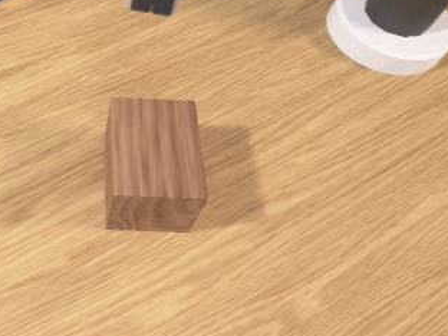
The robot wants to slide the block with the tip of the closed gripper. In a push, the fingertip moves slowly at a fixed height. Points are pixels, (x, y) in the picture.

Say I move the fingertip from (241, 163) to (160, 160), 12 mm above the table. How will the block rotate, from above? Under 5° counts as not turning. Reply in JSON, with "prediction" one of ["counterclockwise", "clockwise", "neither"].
{"prediction": "counterclockwise"}
